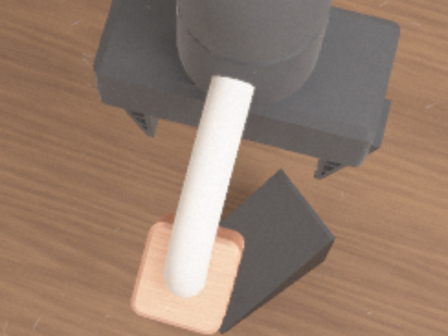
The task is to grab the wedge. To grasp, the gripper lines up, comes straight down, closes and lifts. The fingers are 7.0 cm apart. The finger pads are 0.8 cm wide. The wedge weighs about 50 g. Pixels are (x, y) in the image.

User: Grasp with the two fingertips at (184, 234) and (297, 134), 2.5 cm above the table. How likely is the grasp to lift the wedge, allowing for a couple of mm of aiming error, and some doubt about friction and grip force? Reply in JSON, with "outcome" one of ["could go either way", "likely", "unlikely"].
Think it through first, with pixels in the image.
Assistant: Way in: clear.
Between the pads: nothing. They close 0.3 cm to the side of it.
Answer: {"outcome": "unlikely"}
